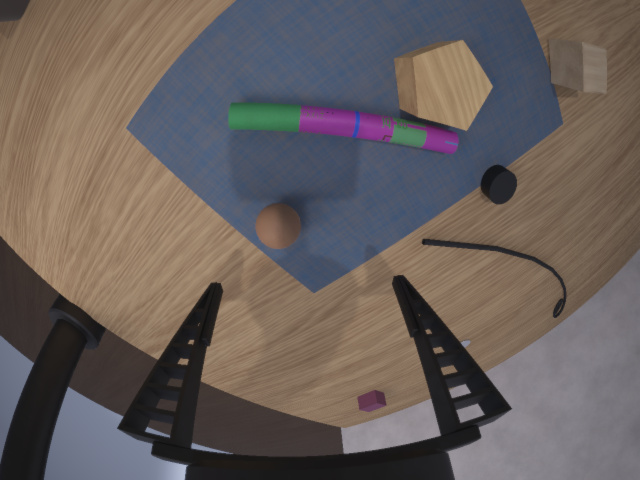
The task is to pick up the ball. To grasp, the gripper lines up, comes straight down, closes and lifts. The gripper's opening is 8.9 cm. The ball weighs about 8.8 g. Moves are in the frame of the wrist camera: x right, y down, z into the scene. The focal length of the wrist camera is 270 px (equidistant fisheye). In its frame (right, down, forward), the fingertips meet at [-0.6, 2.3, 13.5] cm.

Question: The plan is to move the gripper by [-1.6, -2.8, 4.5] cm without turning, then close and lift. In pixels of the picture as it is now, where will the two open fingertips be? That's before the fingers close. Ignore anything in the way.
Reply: [223, 234] and [353, 229]

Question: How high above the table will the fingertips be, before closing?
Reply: 1.6 cm

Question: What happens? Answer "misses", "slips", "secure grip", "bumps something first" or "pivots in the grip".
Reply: secure grip
